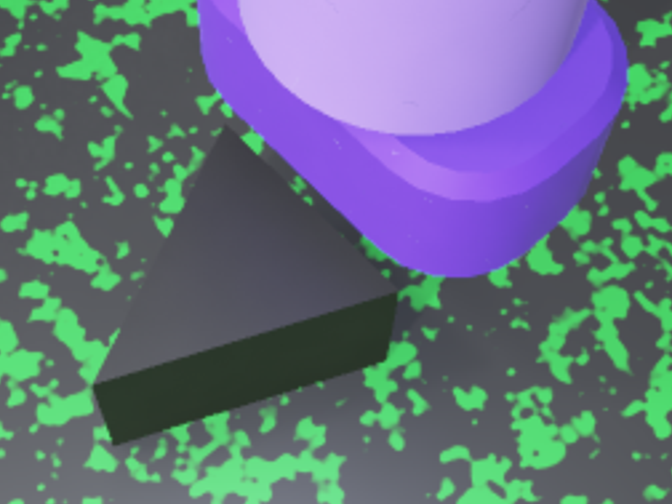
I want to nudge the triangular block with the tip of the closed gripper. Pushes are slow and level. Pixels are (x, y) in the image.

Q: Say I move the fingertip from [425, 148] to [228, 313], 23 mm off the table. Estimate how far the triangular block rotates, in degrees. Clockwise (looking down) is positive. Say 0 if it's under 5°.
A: 0
